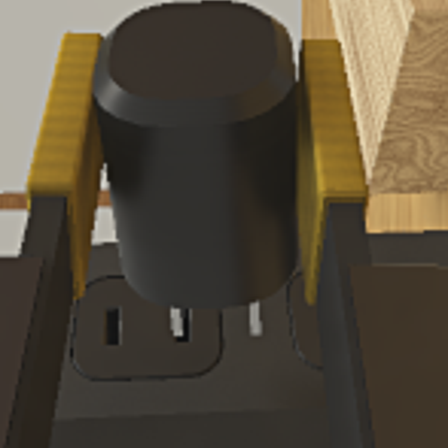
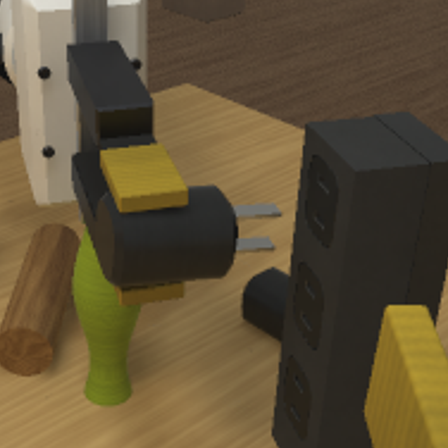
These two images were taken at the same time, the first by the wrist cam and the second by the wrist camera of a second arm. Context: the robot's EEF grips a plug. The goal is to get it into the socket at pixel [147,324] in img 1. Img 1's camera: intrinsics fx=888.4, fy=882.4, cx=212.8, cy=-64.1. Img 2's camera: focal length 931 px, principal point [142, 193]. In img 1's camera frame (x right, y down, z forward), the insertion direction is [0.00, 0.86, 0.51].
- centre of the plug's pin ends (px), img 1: [217, 320]
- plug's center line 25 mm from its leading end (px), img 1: [207, 213]
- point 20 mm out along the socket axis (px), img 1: [143, 248]
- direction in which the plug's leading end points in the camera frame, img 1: [0.06, 0.87, 0.49]
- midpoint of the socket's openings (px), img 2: [321, 201]
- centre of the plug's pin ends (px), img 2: [275, 226]
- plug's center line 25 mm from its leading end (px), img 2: [202, 232]
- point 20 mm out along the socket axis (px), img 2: [260, 208]
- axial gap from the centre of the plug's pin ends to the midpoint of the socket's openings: 11.1 mm
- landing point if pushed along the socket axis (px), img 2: [307, 223]
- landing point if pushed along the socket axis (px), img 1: [217, 360]
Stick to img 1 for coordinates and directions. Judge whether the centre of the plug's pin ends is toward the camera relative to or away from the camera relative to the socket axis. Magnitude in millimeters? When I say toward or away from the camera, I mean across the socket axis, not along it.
7.9 mm toward
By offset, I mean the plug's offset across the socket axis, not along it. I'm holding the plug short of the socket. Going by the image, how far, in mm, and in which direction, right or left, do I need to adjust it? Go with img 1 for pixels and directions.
12.0 mm, left
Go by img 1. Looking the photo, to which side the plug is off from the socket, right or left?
Right
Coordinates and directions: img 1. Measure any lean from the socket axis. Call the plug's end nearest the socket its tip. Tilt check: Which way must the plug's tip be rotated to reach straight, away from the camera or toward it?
The tip must be rotated 2° away from the camera.
